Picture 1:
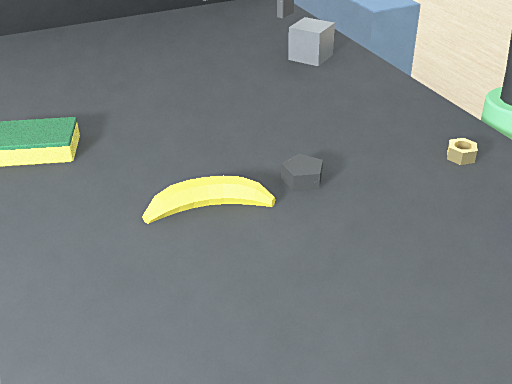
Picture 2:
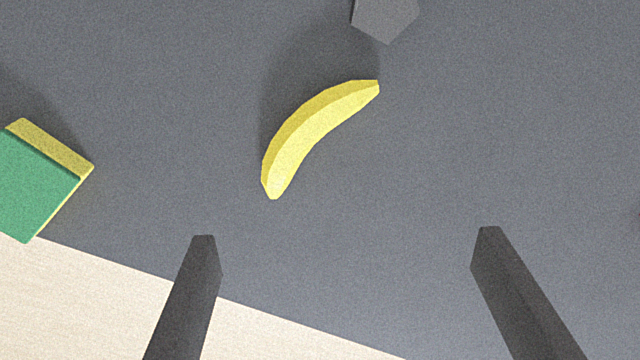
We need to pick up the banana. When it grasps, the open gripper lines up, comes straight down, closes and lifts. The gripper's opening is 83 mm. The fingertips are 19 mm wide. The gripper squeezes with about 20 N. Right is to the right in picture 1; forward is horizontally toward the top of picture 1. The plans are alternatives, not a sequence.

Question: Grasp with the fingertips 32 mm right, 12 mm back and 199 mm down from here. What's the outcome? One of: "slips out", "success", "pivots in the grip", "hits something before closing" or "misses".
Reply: misses

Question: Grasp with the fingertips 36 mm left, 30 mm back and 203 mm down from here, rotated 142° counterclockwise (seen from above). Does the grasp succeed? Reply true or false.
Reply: true
